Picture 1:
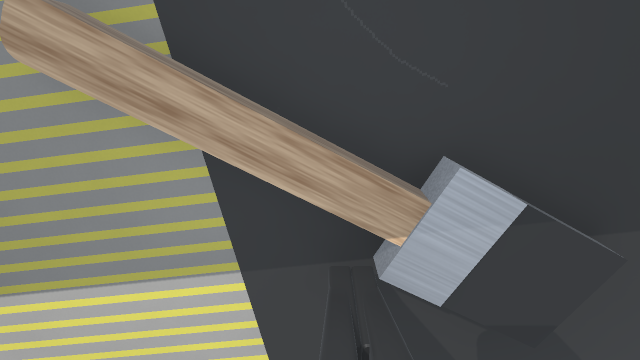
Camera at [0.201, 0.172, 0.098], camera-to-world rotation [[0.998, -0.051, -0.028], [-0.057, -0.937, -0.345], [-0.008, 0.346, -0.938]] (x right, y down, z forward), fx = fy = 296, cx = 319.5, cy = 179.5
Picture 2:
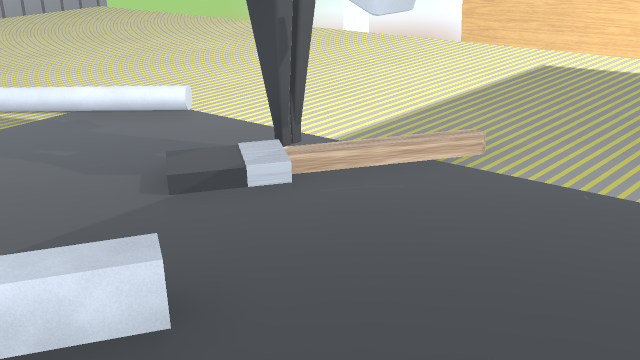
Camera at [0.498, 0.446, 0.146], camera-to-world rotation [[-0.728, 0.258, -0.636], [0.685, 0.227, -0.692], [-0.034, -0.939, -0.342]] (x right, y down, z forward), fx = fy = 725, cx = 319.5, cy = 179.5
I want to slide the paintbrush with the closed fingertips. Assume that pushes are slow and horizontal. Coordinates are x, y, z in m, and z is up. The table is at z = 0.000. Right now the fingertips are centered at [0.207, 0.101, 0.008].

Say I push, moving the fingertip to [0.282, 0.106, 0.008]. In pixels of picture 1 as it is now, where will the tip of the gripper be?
[561, 255]

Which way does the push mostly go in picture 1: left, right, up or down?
right

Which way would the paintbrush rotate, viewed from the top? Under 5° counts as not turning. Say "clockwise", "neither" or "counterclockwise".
counterclockwise
